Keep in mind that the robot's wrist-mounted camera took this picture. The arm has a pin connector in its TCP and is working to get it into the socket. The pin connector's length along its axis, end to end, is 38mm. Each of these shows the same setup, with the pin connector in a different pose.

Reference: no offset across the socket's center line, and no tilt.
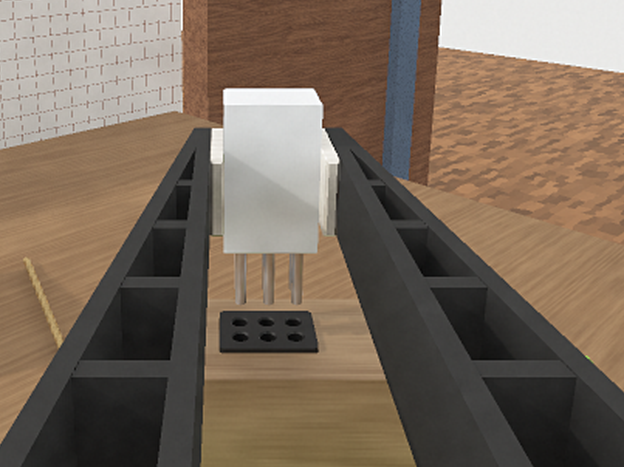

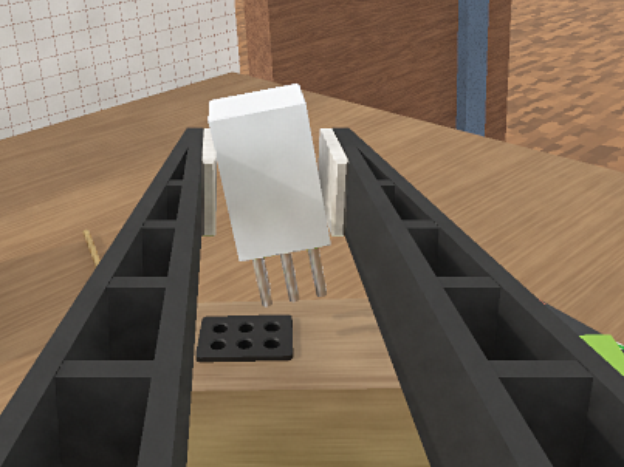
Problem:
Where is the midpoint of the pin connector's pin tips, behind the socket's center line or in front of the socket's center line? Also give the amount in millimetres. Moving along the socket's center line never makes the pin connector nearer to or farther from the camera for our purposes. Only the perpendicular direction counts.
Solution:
behind, 0.3 mm

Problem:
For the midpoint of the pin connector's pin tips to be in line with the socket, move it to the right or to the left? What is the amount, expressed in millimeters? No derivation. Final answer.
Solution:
left, 9.6 mm

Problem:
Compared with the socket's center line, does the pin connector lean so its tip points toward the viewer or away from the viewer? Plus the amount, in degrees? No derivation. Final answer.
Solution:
toward, 0.6°

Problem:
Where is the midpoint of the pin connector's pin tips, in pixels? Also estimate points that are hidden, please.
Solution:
[293, 291]

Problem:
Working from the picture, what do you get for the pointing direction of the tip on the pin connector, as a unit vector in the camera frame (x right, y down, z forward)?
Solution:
[0.20, 0.93, 0.30]

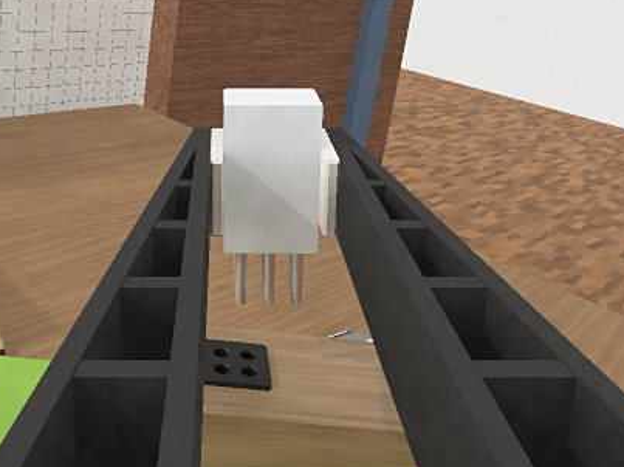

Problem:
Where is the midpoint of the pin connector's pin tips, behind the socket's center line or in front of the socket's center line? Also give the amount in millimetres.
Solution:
behind, 4.2 mm

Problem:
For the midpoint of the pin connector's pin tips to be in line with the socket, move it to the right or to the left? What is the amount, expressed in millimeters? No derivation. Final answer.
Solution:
left, 6.6 mm

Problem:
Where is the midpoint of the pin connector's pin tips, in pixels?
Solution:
[267, 295]

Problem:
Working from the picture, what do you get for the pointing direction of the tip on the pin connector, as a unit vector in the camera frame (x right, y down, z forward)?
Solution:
[0.00, 0.97, 0.26]

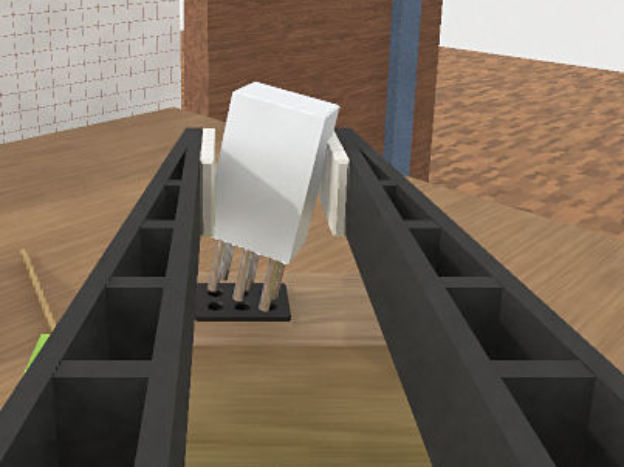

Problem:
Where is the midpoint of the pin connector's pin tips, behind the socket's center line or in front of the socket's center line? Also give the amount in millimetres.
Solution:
in front, 4.3 mm

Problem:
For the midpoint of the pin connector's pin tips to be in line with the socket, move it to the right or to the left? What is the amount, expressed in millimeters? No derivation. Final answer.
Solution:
left, 0.1 mm

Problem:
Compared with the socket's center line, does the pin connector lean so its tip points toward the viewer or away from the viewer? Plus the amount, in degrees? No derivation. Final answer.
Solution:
away, 0.3°

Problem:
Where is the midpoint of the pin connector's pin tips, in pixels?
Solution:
[242, 292]

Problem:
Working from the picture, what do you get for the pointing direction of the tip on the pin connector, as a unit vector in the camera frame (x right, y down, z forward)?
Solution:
[-0.20, 0.94, 0.27]

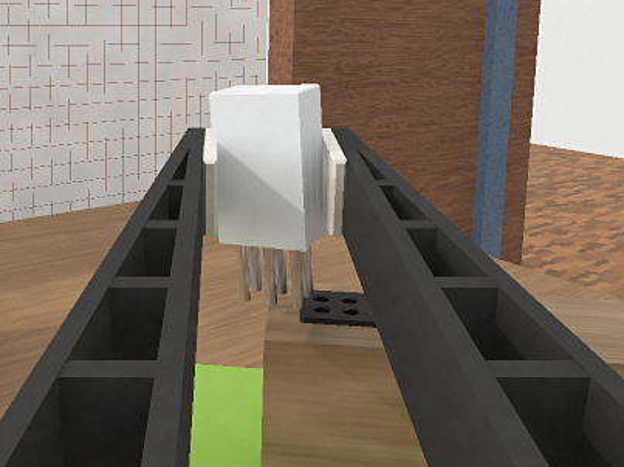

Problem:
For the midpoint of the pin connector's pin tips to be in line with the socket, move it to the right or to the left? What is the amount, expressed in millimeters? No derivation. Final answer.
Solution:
right, 13.1 mm

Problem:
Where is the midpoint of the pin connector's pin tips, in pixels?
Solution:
[276, 297]

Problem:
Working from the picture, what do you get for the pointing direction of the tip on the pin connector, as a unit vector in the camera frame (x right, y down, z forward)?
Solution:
[0.06, 0.99, 0.13]

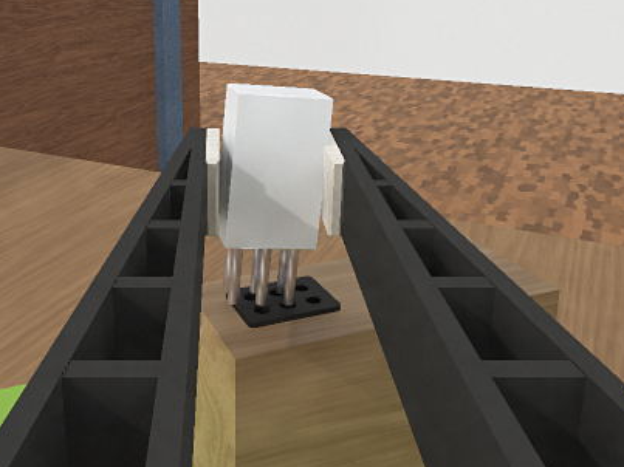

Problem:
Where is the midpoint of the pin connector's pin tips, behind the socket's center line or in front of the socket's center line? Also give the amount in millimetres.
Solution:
in front, 1.7 mm

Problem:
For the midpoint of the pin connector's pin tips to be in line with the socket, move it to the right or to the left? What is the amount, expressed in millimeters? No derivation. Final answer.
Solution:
right, 4.5 mm

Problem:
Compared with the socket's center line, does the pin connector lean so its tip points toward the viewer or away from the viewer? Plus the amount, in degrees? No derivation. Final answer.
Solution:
toward, 4.4°

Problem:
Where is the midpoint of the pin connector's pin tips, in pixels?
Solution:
[257, 296]

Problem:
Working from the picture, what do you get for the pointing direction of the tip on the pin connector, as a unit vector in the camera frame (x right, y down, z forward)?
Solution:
[-0.09, 0.98, 0.16]

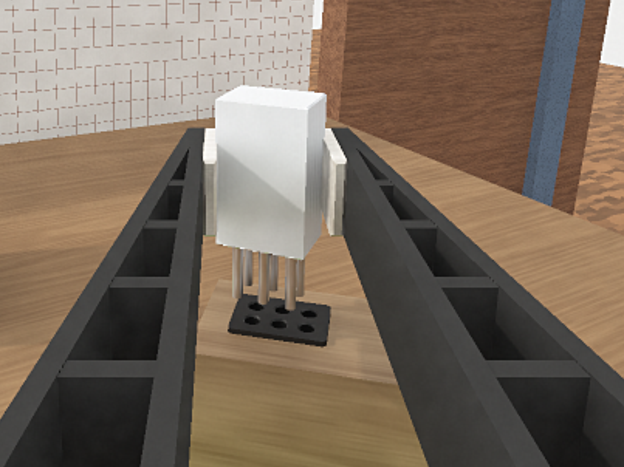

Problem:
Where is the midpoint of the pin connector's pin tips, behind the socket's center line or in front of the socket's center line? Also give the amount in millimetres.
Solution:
in front, 0.5 mm

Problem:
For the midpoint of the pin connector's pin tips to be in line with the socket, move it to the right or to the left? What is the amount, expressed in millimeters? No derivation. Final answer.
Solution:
right, 2.6 mm

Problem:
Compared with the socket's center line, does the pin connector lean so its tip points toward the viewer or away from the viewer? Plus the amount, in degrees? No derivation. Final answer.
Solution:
toward, 0.3°

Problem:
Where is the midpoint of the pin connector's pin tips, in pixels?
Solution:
[268, 295]

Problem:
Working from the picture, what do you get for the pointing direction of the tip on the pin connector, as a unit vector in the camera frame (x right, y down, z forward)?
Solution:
[0.00, 0.97, 0.26]

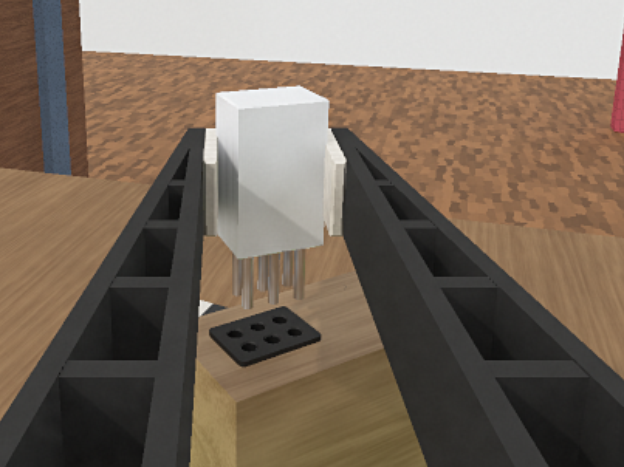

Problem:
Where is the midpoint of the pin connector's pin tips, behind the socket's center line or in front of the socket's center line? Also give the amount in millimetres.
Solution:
in front, 1.7 mm

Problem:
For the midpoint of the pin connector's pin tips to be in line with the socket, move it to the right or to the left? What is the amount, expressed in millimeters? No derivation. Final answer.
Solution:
left, 0.5 mm

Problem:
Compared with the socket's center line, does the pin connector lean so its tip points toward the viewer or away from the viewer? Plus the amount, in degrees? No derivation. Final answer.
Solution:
away, 0.4°

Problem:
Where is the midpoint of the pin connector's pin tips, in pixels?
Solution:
[267, 295]

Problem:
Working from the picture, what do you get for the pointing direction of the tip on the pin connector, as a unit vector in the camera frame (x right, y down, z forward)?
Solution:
[0.00, 0.97, 0.26]
